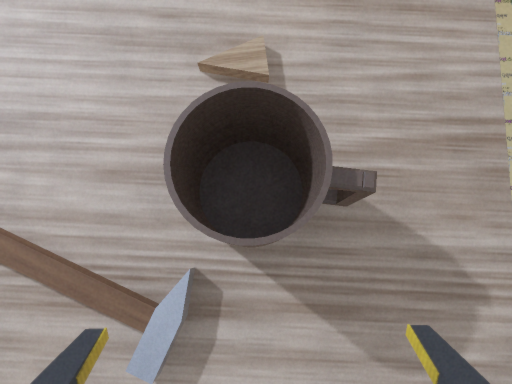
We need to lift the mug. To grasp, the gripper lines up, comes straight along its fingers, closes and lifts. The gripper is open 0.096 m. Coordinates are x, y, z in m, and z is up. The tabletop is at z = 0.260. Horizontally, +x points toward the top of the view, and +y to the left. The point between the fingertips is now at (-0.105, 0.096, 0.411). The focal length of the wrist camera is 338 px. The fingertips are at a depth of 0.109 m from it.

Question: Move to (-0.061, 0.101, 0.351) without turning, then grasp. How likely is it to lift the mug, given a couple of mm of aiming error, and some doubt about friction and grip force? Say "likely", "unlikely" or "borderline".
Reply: unlikely

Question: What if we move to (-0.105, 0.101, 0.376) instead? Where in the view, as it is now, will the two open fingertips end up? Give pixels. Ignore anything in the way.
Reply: (132, 312) and (358, 310)

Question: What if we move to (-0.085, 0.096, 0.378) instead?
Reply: (144, 263) and (369, 260)

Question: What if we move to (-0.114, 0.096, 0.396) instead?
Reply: (124, 348) and (390, 345)

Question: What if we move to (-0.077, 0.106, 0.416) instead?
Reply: (78, 244) and (376, 241)
